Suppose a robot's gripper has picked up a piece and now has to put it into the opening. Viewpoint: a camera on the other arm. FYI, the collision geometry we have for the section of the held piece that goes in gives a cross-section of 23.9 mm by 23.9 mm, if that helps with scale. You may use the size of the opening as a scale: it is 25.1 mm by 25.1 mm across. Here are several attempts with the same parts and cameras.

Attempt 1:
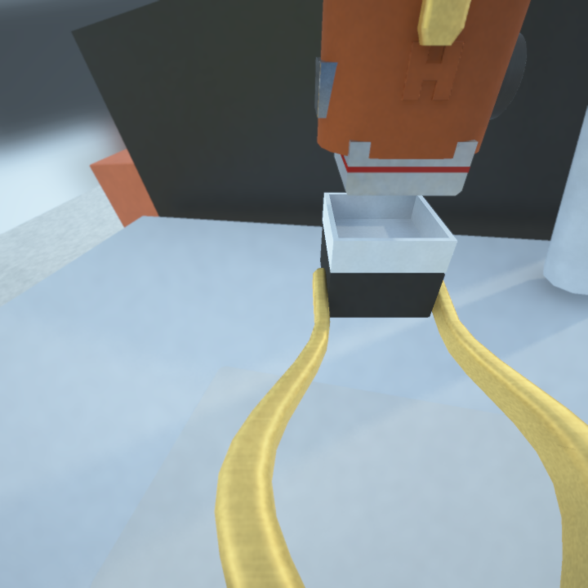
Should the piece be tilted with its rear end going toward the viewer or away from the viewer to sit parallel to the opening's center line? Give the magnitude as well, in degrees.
0.0°
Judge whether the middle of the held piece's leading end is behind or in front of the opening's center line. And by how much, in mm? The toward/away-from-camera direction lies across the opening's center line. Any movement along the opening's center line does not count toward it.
0.0 mm
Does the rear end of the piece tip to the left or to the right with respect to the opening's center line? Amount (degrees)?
0.0°
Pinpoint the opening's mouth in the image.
[382, 213]
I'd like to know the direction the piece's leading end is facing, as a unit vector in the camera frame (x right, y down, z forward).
[0.00, 0.77, 0.63]

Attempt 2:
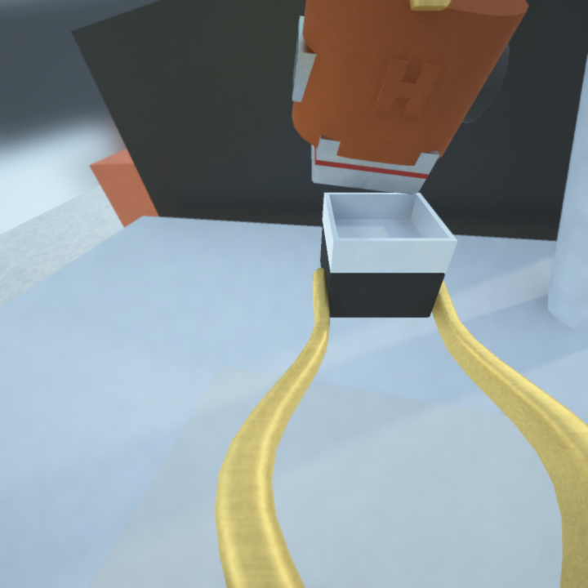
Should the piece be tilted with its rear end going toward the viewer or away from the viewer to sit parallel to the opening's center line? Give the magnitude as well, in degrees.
16.7° away
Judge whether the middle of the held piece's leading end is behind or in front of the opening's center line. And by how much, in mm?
2.6 mm behind
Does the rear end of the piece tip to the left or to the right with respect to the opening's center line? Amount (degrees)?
11.6° right
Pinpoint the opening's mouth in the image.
[382, 213]
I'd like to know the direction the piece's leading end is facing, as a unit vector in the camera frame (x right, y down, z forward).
[-0.13, 0.52, 0.84]

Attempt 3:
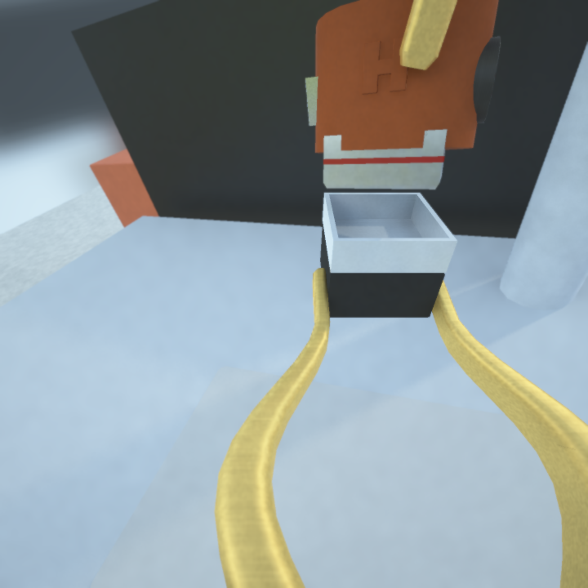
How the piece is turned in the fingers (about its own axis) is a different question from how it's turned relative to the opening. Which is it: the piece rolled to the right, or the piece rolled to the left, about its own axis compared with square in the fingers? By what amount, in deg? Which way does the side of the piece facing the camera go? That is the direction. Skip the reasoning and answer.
23.5° left
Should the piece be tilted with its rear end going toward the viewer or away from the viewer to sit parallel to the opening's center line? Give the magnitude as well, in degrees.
15.9° toward
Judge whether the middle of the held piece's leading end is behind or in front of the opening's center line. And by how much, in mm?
0.5 mm behind
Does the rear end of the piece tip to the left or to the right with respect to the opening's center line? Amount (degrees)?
5.8° left
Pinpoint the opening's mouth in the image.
[382, 213]
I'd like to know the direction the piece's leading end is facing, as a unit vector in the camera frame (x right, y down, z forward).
[0.02, 0.92, 0.38]

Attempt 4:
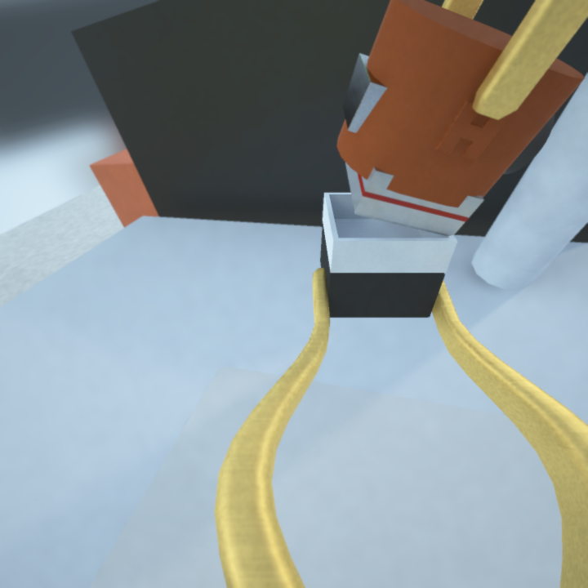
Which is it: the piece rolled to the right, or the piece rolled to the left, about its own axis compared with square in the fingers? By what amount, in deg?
0.0°
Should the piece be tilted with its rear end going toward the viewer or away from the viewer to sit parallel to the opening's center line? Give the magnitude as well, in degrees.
7.1° away
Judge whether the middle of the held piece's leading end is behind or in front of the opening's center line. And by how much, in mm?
1.0 mm in front
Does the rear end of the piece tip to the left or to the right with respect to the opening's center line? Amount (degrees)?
18.2° right
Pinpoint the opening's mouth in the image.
[382, 213]
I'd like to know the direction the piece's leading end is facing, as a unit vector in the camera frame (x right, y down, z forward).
[-0.26, 0.60, 0.75]

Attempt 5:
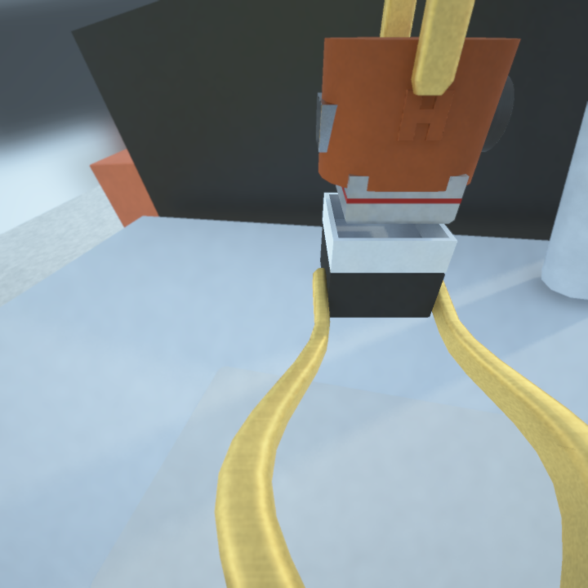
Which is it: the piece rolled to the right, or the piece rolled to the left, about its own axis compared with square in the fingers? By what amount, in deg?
0.0°
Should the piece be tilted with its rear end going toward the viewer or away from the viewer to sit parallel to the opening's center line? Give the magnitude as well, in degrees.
0.1° away
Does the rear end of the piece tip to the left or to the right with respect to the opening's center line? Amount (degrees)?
0.0°
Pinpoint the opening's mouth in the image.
[382, 213]
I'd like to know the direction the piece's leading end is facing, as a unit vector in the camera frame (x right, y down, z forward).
[0.00, 0.77, 0.63]

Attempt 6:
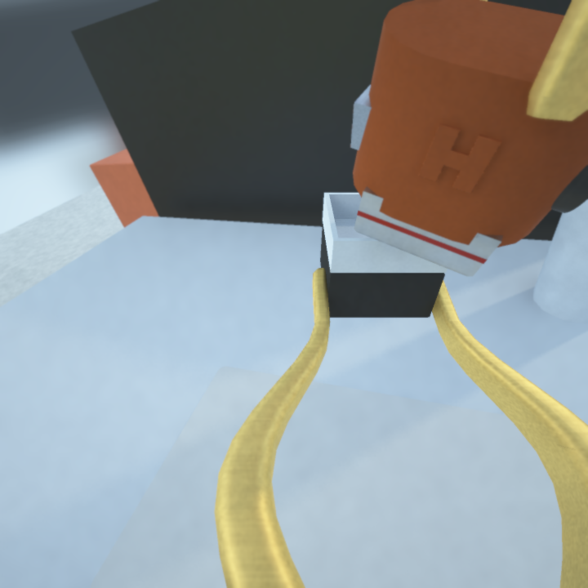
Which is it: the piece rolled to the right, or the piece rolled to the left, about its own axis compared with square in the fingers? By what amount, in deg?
28.7° left
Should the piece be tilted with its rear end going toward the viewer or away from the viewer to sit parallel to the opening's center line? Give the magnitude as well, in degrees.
16.5° away
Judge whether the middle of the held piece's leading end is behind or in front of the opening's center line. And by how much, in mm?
10.0 mm in front
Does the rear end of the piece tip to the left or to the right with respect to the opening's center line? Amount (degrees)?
7.2° right
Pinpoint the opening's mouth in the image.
[382, 213]
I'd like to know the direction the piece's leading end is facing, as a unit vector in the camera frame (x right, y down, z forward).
[-0.02, 0.54, 0.84]

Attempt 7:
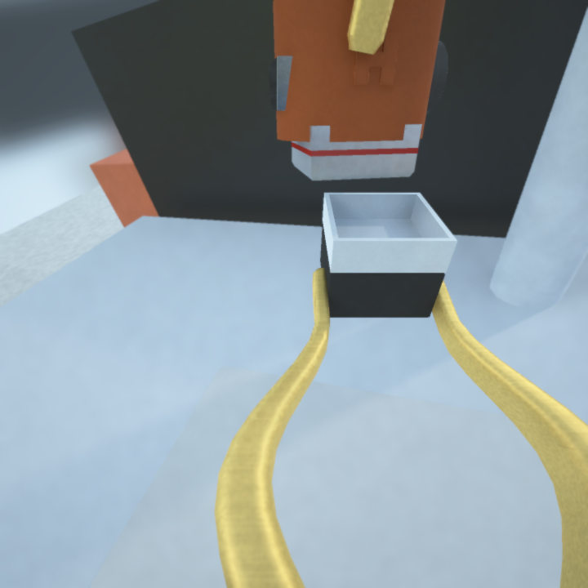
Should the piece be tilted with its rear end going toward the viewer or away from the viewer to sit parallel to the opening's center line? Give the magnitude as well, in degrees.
9.5° toward
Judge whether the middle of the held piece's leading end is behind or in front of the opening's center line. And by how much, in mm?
4.2 mm behind
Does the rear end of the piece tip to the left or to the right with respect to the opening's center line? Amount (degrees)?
2.6° left
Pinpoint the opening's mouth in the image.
[382, 213]
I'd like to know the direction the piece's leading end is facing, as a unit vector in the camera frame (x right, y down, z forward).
[0.01, 0.87, 0.49]

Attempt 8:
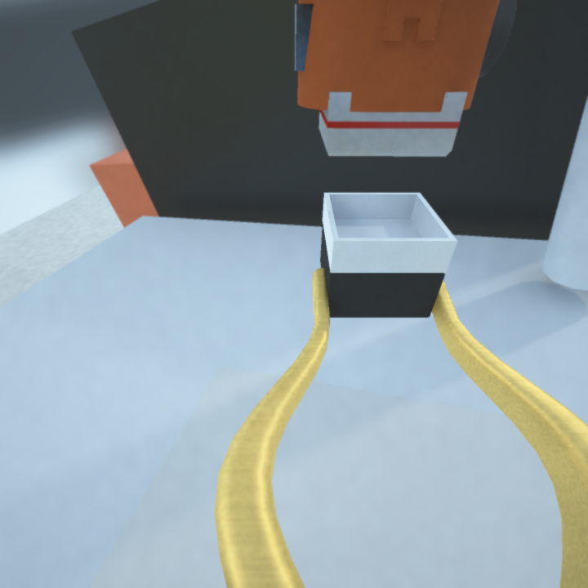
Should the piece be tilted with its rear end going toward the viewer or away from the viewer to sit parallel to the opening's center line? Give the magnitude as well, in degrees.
2.7° toward
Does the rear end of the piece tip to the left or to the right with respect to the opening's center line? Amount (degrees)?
0.7° left
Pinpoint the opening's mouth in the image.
[382, 213]
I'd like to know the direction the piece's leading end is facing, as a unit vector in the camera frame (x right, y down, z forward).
[0.00, 0.80, 0.59]
